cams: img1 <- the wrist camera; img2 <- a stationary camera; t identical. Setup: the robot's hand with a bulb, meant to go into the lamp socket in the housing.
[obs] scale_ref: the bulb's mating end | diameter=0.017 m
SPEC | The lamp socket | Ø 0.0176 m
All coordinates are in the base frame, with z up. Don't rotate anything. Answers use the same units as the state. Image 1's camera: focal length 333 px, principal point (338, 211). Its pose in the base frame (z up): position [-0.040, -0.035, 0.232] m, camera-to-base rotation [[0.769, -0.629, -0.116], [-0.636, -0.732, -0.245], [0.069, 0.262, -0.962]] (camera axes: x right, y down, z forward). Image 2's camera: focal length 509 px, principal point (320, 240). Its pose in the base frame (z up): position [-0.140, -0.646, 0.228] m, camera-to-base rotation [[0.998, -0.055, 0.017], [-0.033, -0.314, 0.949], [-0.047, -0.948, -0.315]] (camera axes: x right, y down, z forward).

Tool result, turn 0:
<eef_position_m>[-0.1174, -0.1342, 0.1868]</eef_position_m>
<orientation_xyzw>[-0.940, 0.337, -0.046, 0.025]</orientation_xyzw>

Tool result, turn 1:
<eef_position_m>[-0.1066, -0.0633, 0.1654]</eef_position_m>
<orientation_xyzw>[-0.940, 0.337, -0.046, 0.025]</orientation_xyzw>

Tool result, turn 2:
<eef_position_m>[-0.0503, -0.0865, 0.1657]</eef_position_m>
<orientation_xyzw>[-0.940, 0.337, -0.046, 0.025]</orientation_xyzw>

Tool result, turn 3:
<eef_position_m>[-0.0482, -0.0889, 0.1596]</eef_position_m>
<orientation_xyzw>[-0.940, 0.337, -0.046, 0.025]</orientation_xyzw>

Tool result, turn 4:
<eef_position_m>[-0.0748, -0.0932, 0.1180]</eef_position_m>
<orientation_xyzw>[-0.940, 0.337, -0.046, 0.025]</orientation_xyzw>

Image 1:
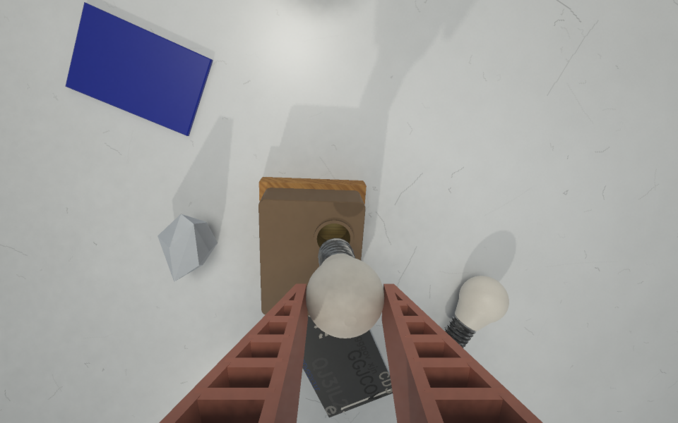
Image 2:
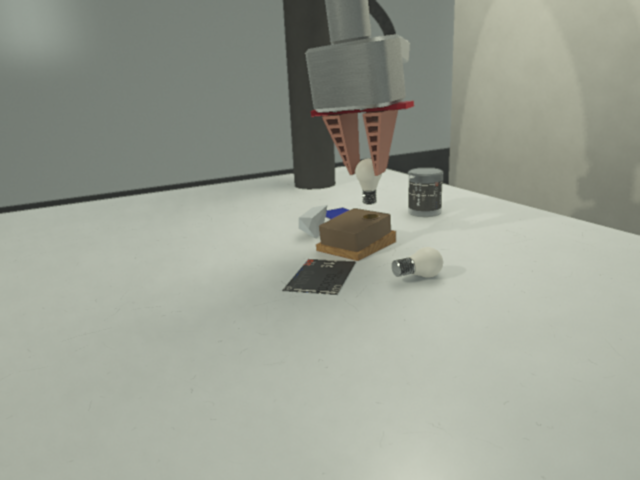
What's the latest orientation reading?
[-0.940, 0.337, -0.046, 0.025]

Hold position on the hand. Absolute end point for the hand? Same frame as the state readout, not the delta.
[-0.0748, -0.0932, 0.1180]
